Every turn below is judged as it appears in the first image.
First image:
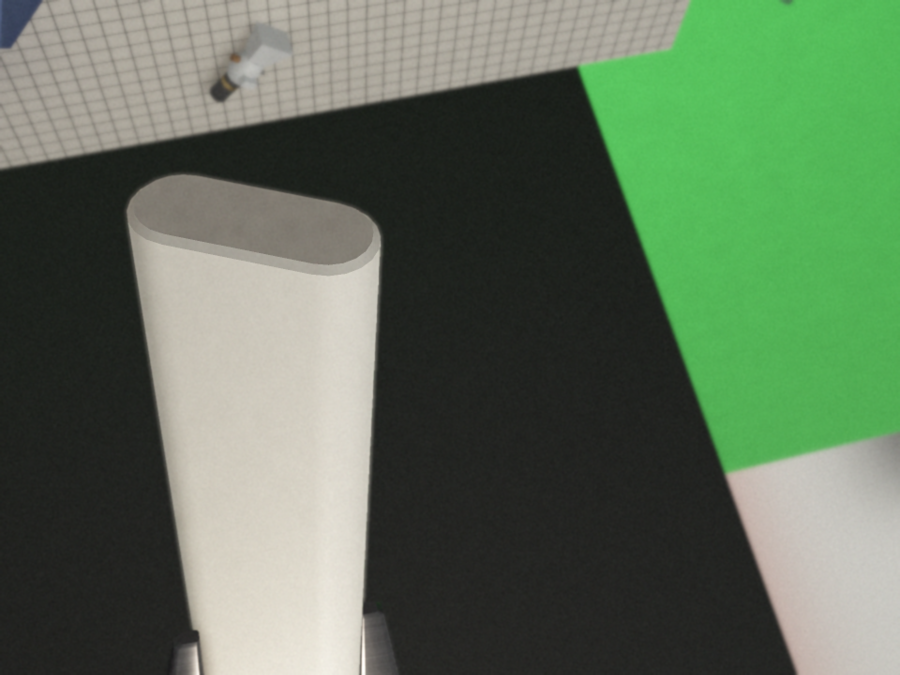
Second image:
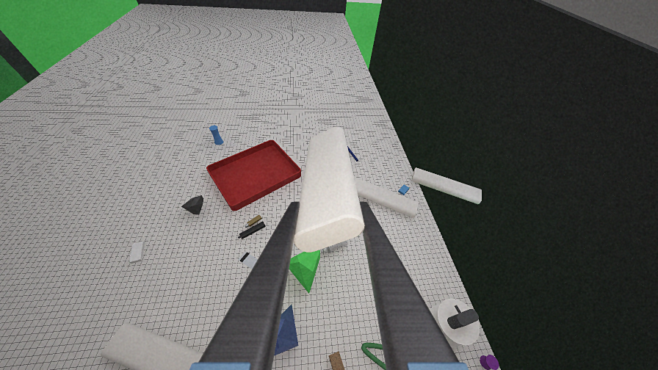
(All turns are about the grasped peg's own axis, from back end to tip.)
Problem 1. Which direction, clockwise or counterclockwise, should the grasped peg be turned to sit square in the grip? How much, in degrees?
counterclockwise, 25 degrees
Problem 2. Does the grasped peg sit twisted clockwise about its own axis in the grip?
yes
